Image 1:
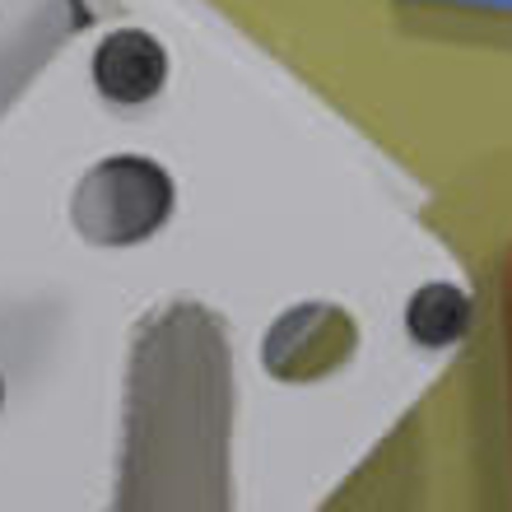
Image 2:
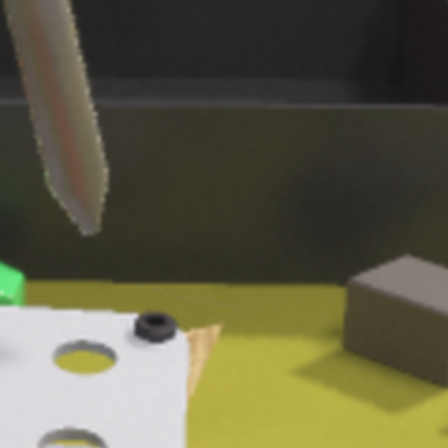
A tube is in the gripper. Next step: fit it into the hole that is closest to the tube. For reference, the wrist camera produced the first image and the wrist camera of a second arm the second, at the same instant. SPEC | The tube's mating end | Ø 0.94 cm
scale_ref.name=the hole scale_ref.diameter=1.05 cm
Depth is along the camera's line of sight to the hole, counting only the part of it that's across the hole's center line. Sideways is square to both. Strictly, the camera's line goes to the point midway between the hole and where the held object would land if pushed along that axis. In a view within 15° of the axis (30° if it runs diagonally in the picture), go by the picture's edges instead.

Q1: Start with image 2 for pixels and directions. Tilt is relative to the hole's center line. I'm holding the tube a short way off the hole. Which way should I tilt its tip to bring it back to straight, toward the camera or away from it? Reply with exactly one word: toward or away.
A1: away
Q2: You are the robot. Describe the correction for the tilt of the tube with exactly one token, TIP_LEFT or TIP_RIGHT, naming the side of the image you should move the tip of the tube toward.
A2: TIP_LEFT
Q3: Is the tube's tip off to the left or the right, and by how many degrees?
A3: The right, 14°
